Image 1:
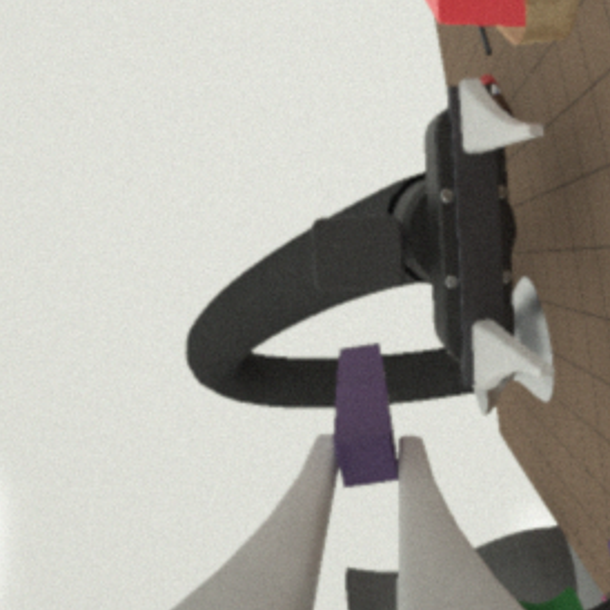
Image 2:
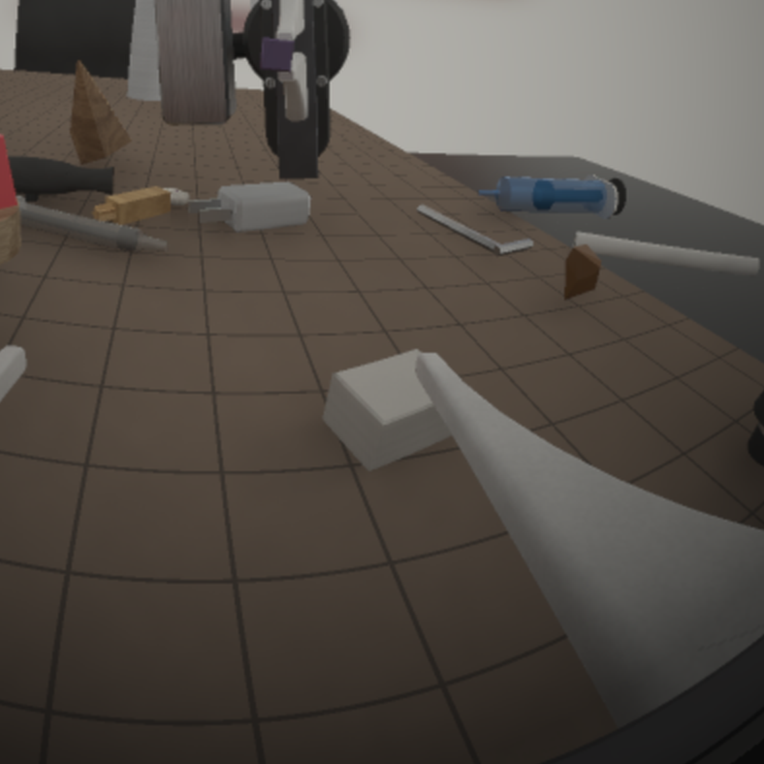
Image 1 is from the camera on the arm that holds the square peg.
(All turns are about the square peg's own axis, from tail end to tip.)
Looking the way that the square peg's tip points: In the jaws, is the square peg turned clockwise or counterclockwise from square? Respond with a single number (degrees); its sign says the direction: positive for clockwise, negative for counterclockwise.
-9
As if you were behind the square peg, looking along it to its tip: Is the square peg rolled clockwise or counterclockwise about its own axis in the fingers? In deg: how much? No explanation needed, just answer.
counterclockwise, 9°
